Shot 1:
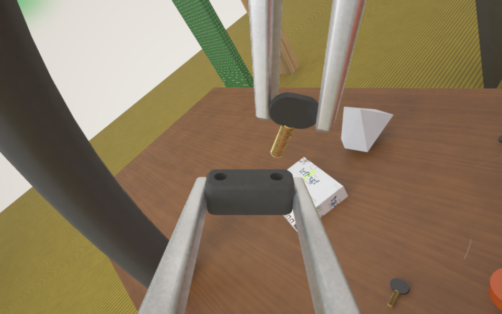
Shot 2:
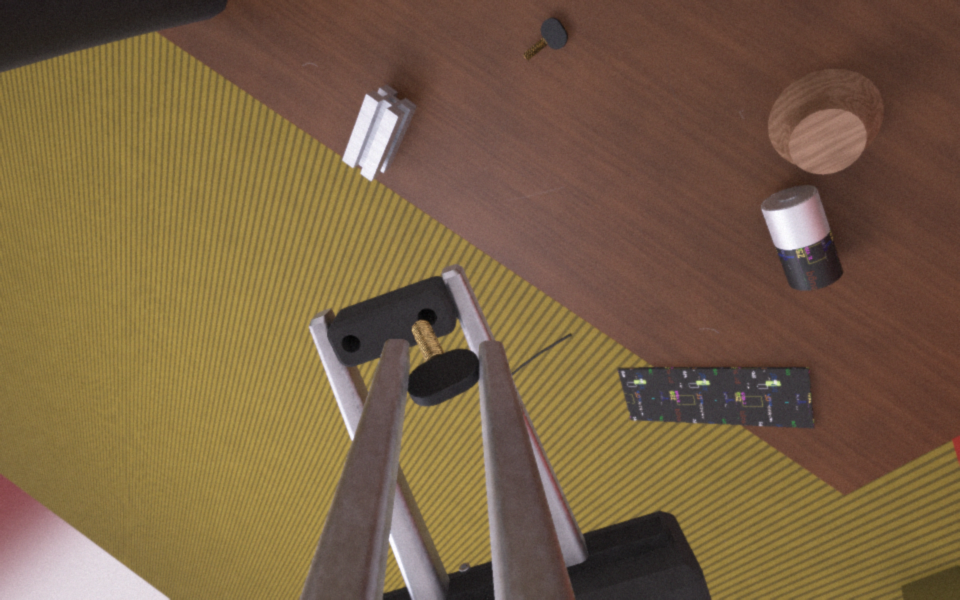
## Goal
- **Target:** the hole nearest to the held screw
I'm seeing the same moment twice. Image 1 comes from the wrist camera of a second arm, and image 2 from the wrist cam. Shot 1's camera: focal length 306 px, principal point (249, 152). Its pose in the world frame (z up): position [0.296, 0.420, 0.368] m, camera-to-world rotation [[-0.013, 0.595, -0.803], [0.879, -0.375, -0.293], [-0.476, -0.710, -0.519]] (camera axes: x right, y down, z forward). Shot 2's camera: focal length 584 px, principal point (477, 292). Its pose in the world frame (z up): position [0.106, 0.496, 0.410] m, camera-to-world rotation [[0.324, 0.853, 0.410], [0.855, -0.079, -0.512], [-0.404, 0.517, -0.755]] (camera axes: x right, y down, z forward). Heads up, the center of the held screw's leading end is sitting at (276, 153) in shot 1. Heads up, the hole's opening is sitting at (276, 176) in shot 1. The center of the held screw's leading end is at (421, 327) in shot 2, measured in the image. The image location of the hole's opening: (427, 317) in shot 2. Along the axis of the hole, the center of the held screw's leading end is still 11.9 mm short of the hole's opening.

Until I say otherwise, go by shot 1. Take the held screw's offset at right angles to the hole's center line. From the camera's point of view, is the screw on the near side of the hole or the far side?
The far side.
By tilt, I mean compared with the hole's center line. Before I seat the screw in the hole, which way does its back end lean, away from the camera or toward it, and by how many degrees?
Toward the camera, by 14 degrees.
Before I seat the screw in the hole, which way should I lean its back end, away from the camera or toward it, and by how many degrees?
Away from the camera, by 14 degrees.
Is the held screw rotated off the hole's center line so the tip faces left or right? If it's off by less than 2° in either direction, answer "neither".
left
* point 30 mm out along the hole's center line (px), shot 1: (279, 118)
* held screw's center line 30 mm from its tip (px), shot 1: (298, 102)
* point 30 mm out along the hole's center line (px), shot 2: (419, 356)
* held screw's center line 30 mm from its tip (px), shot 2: (448, 386)
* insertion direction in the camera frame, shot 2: [-0.01, -0.32, 0.95]
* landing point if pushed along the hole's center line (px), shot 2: (424, 314)
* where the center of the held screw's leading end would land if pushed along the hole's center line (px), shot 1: (275, 174)
